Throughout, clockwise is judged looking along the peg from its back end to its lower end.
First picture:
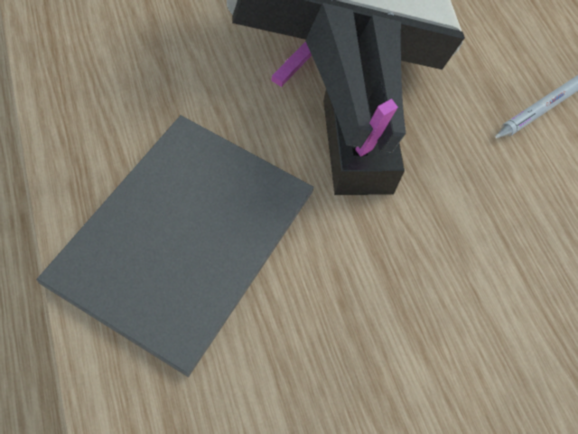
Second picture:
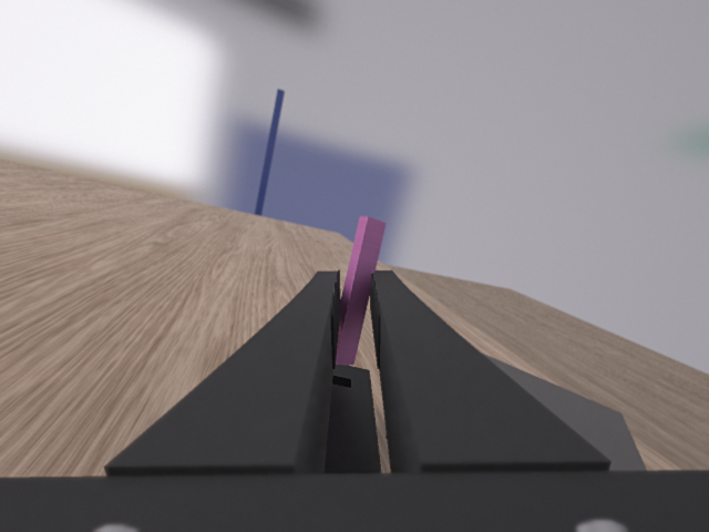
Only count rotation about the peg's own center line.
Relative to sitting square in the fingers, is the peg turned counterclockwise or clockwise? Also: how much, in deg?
Counterclockwise, 34°
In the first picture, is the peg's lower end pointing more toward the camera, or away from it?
Away
